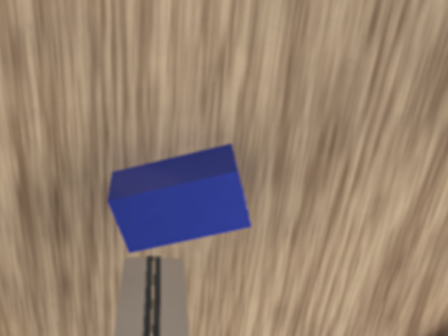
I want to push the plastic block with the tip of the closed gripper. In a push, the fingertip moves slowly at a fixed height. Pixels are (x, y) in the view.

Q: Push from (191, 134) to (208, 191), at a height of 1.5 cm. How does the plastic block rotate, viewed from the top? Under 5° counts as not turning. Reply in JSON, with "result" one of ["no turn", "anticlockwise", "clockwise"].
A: {"result": "clockwise"}
